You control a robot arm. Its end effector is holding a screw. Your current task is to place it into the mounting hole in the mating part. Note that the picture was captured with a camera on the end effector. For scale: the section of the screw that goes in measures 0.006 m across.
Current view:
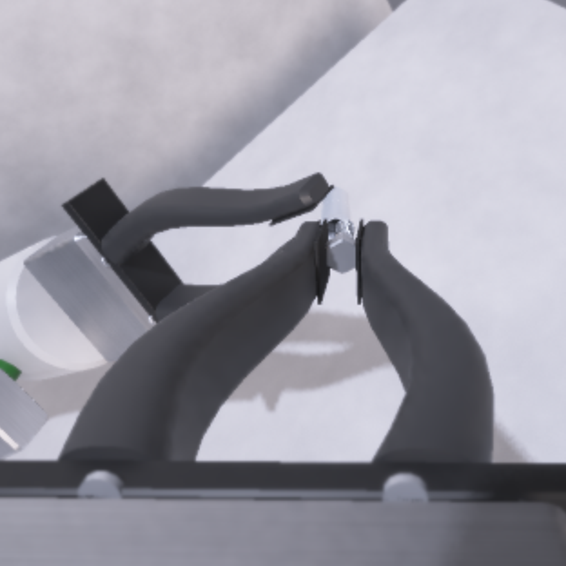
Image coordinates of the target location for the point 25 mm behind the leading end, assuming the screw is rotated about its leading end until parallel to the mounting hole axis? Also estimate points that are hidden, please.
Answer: x=346, y=257
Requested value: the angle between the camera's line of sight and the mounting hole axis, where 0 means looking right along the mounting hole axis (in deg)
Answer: 19.4°
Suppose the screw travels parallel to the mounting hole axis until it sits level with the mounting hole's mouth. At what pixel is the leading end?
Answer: x=344, y=222
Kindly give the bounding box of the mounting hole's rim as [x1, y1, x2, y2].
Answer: [325, 218, 346, 238]
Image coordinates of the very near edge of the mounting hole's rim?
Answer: x=335, y=218
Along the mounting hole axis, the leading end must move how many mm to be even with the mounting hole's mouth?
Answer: 4.8 mm
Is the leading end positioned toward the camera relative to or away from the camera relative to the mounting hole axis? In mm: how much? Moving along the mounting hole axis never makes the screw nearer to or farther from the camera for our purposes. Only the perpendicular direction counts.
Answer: toward, 1.9 mm
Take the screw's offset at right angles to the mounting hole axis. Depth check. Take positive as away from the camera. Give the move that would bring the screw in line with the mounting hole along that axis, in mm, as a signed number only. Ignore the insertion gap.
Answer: +1.9
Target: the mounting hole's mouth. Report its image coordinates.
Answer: x=336, y=228
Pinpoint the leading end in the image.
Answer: x=345, y=227
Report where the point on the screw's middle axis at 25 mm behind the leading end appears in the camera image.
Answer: x=342, y=256
